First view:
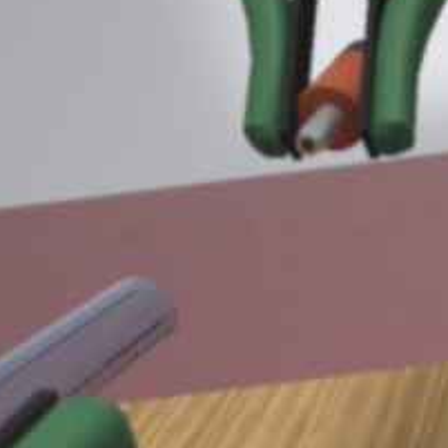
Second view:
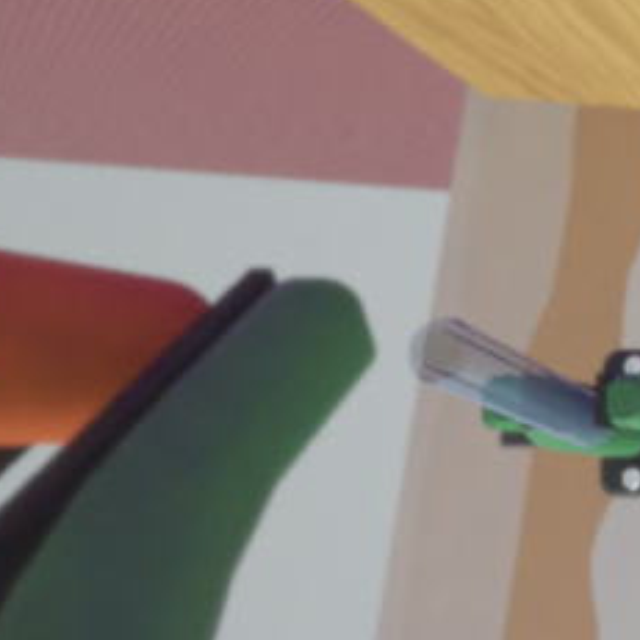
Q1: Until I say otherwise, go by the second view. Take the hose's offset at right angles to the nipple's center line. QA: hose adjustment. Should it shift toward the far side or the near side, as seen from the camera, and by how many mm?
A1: Near side, 10 mm

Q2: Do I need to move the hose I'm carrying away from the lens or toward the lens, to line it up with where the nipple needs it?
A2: I need to move it toward the lens.

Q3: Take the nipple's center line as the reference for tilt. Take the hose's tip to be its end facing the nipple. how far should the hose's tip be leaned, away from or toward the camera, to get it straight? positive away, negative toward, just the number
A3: -5°

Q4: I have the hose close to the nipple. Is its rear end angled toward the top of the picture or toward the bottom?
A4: Bottom

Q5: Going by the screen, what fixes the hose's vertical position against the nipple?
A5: Bring it lower
